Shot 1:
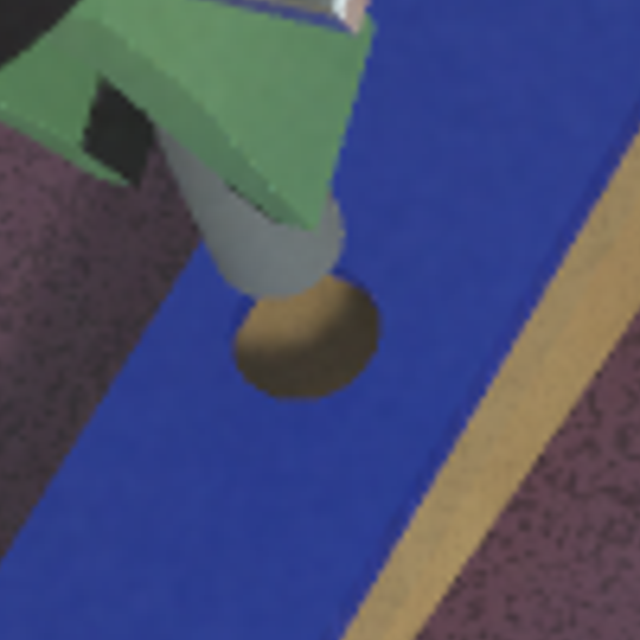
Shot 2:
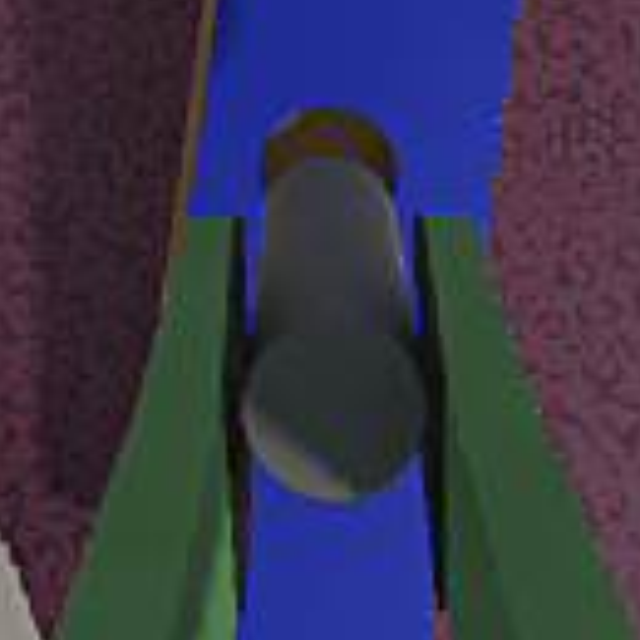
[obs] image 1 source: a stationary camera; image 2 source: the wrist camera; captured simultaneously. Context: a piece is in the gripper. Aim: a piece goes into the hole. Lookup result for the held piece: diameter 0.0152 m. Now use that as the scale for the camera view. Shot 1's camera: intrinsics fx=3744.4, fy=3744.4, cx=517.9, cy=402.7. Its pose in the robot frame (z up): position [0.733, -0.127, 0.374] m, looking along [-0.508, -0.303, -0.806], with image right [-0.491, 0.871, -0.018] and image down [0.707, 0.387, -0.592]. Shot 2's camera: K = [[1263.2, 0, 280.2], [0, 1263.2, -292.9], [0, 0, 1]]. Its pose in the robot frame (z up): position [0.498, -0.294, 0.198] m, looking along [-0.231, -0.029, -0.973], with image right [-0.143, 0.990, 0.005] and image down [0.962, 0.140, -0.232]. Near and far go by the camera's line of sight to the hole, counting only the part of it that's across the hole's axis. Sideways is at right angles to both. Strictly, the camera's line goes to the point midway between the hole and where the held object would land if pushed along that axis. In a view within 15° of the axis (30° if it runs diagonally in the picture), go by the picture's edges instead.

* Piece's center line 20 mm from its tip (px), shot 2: (331, 308)
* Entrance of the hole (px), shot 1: (304, 331)
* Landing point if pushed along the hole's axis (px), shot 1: (309, 318)
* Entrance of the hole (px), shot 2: (327, 174)

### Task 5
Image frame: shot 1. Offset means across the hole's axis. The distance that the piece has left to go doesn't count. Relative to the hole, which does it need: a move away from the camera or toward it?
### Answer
toward
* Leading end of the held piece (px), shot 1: (277, 237)
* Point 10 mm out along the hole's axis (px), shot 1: (289, 292)
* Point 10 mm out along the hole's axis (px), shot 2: (328, 203)
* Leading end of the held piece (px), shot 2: (328, 223)
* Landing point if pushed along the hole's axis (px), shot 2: (326, 161)

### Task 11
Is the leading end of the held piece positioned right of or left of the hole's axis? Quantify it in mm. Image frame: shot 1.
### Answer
1.0 mm right
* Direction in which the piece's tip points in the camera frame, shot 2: [0.02, 0.00, 1.00]

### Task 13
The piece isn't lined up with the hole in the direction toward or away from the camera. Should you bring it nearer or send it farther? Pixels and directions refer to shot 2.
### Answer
Farther

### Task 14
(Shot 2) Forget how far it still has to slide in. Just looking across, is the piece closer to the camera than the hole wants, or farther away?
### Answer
closer
